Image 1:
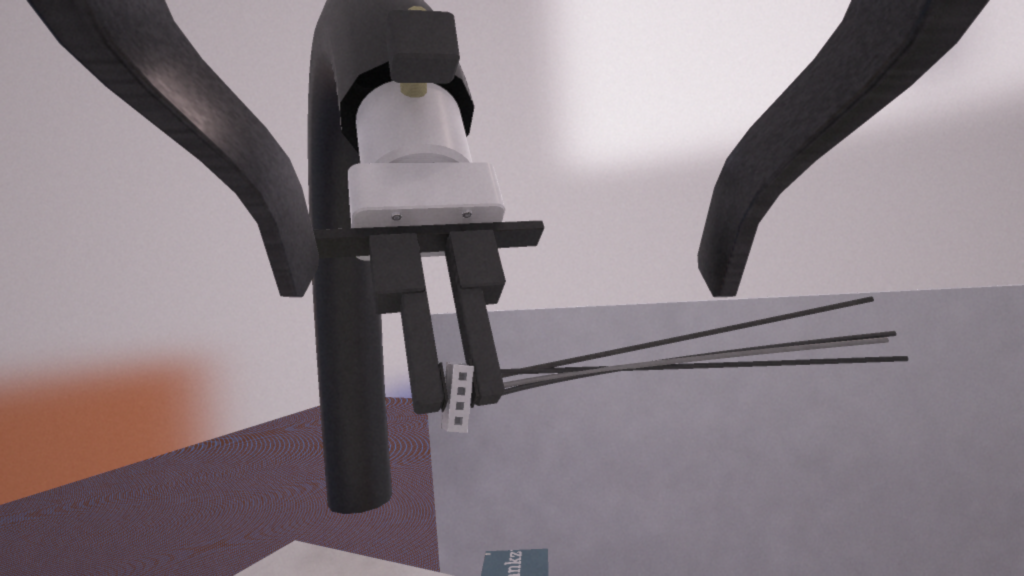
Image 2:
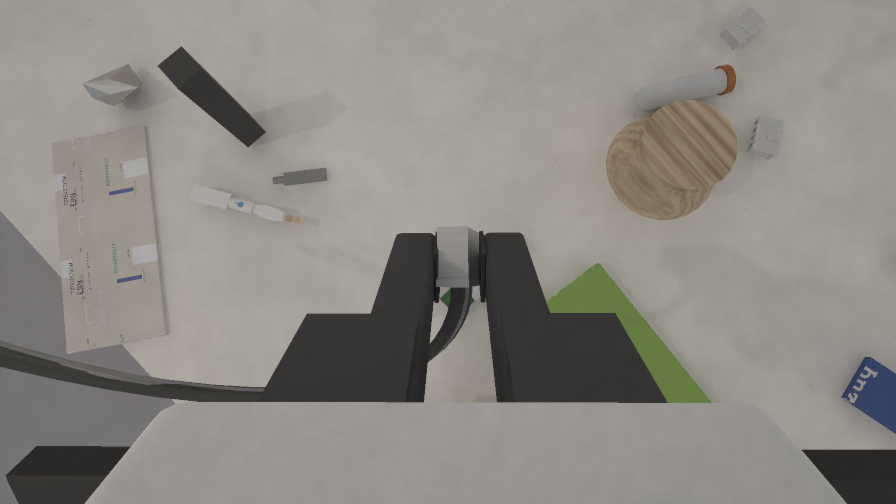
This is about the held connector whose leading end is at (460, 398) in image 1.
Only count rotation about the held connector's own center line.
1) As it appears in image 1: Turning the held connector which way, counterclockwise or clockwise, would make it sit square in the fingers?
counterclockwise
